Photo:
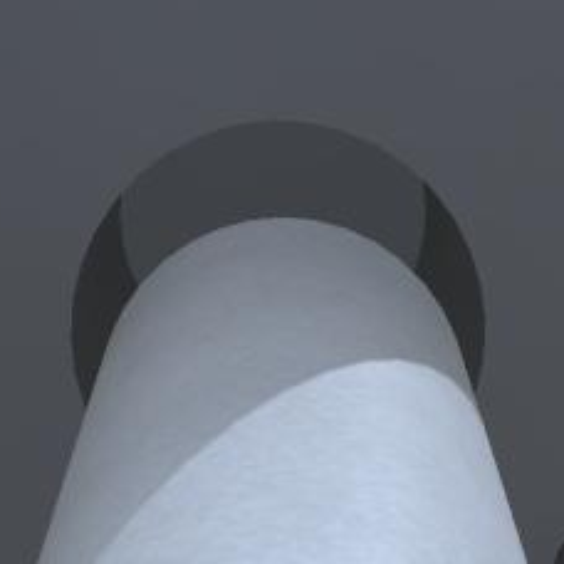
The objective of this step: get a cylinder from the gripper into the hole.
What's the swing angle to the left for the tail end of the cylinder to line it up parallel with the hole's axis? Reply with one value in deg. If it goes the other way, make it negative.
-1
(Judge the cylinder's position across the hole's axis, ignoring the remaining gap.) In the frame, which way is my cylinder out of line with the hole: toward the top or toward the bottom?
bottom
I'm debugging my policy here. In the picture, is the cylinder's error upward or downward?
Downward
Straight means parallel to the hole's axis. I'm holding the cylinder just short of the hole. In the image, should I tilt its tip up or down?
Down
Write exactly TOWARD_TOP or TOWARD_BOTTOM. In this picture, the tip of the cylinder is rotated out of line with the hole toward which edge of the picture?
TOWARD_TOP
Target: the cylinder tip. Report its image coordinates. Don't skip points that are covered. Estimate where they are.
[282, 394]
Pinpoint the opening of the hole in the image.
[278, 329]
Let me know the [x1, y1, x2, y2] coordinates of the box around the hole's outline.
[72, 121, 484, 538]
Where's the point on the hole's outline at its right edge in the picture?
[485, 328]
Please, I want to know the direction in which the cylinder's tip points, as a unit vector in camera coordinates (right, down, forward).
[0.00, 0.00, 1.00]
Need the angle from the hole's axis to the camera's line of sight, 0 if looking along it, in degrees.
12°
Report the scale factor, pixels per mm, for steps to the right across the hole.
11.4
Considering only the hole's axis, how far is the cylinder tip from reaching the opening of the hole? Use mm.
Hard to tell from nearly end-on: probably 0 to 12 mm. A look from the side would help.
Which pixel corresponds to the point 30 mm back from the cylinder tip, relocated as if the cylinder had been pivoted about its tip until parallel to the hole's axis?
[288, 502]
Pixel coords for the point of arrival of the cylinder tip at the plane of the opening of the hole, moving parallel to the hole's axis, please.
[282, 377]
